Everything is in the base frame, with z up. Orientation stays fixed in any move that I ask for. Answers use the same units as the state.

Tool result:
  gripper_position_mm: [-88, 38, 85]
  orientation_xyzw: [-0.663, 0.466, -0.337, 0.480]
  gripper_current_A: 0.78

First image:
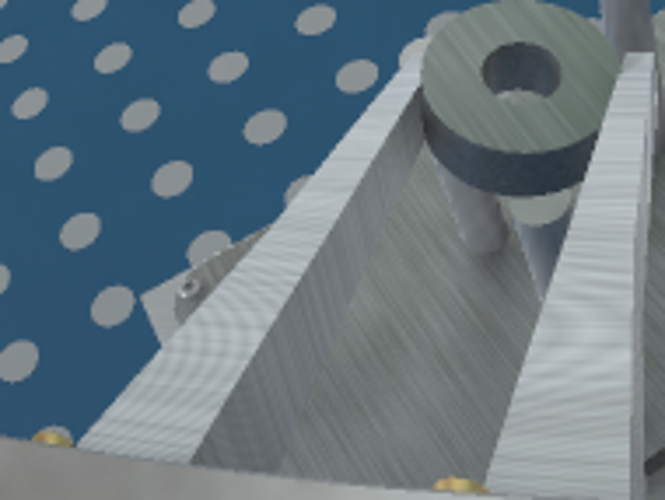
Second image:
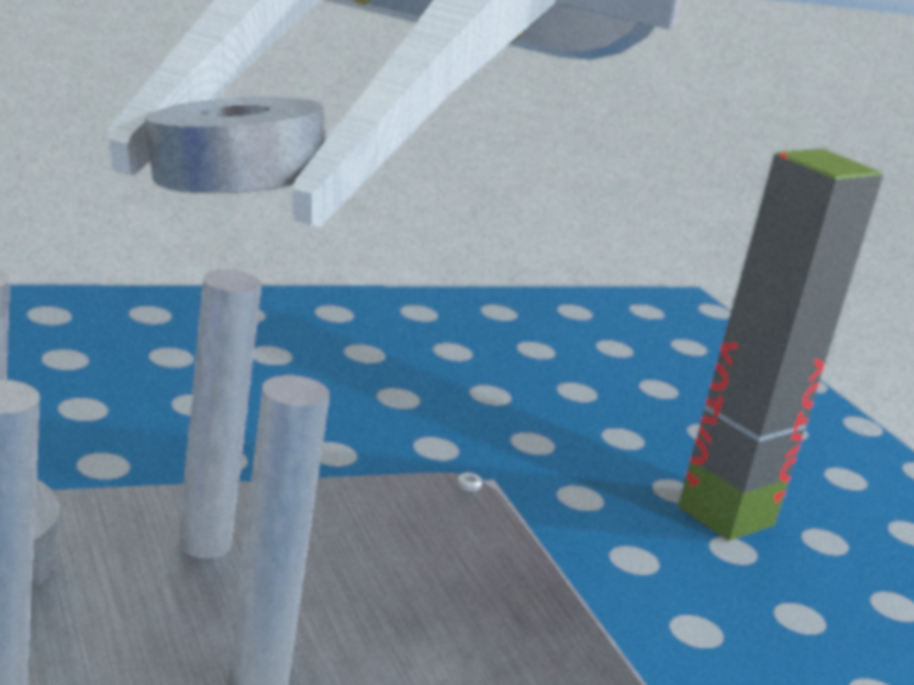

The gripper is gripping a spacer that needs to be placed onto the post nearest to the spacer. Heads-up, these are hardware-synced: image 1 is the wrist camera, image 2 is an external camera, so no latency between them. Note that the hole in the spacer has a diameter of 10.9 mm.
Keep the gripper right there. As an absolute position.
[-88, 38, 85]
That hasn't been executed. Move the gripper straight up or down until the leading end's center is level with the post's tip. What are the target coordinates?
[-88, 38, 67]
